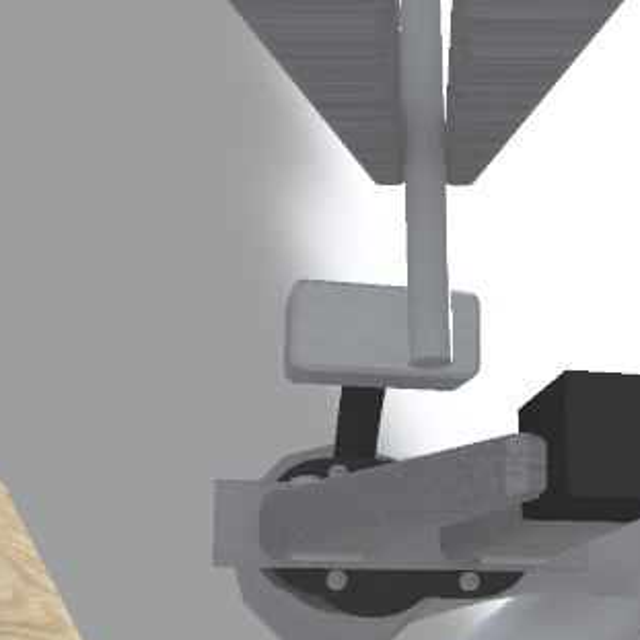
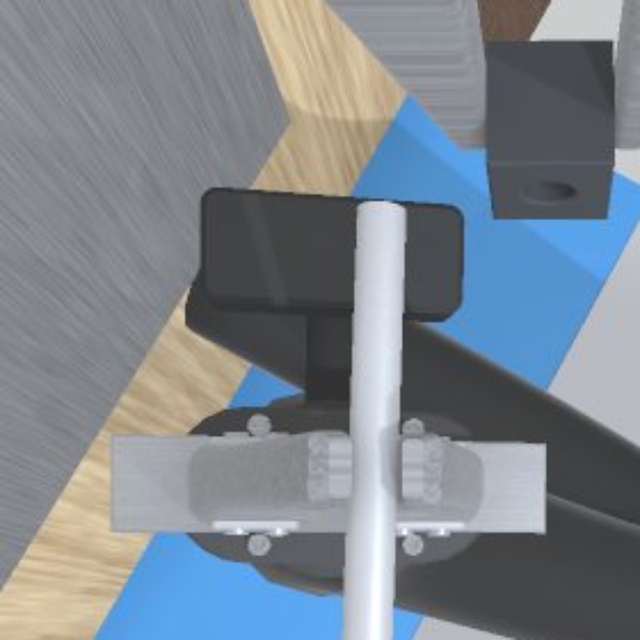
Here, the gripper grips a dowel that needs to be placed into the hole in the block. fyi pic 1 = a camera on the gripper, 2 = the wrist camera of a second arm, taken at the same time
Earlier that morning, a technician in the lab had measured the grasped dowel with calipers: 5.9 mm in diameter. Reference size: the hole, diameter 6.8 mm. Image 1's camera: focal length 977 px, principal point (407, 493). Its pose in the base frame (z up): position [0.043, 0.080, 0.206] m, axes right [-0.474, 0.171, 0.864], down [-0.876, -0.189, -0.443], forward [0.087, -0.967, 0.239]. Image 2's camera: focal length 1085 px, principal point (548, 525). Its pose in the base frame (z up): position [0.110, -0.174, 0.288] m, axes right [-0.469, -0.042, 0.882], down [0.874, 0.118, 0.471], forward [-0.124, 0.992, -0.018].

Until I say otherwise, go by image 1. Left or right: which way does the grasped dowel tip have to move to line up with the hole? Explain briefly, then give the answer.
Tip at (431, 363), hole at (594, 392)
Gap along the axis ≈ 5.1 mm
Pushed straight in, it lands at (431, 399)
Its miss has a component of 162.5 px left
Scale that way ≈ 7.48 px/mm
Offset = 162.5 / 7.48 = 21.7 mm
=> Right
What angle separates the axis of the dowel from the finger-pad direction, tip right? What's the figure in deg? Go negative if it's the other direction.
2
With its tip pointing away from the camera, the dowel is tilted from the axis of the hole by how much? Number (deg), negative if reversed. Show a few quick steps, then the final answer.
Tip at (431, 363)
50 mm back along its center line: (421, 29)
If it were straight, that would be at (425, 36)
The difference has a component of 7.9 px towards the camera
At about 4.5 px/mm, that's 7.9 / 4.5 = 1.8 mm
Its tail end leans asin(1.8 / 50) = 2° that way, so its tip points away from the camera
=> 2
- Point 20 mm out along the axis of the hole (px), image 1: (587, 251)
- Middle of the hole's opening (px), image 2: (548, 194)
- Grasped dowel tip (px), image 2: (381, 210)
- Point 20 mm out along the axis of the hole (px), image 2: (548, 343)
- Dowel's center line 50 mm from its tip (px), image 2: (368, 617)
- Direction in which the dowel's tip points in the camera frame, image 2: [0.02, -1.00, 0.09]
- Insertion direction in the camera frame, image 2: [0.00, -0.99, 0.12]
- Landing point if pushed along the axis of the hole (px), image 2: (382, 170)
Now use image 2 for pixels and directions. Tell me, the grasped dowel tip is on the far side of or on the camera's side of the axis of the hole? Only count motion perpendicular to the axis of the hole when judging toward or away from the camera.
Camera's side
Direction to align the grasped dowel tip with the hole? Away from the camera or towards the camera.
Away
